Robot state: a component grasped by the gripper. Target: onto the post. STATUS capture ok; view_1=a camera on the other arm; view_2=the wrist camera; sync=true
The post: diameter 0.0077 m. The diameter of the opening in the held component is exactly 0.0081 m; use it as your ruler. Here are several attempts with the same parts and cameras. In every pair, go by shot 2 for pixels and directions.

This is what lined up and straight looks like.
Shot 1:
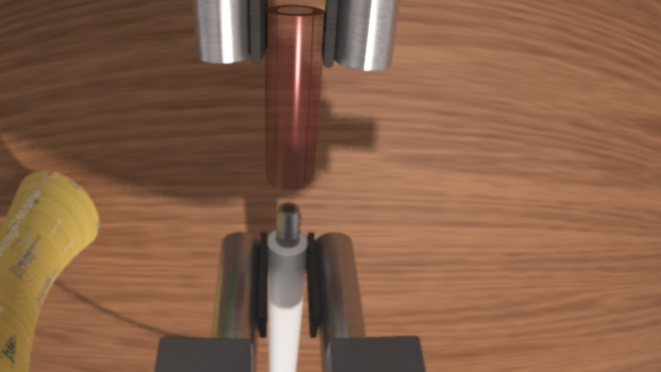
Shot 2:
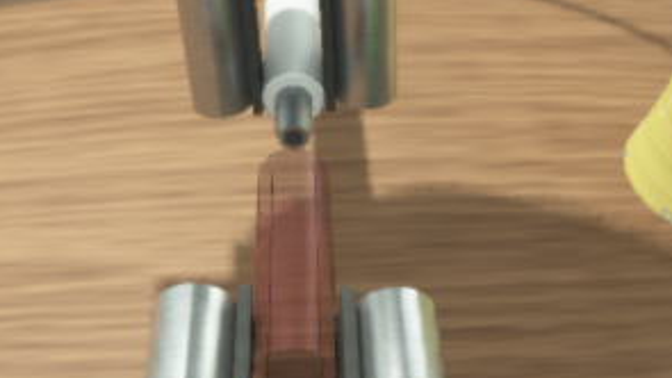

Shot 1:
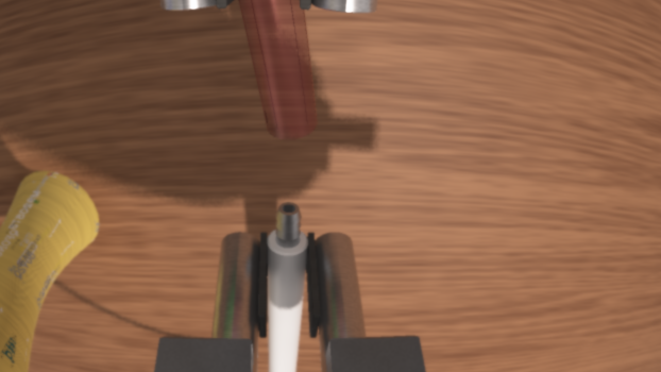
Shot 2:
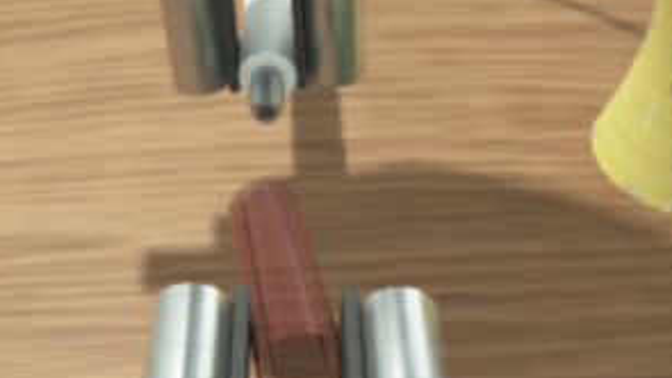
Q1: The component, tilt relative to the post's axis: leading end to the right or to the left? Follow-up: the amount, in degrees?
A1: Left, 8°
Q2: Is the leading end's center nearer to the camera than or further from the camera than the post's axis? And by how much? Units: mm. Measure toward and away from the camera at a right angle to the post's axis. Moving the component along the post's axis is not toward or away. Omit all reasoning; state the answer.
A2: Further, 3.6 mm
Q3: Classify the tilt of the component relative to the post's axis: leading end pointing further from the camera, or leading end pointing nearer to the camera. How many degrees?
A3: Further, 12°
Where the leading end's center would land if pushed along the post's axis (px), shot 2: [266, 126]
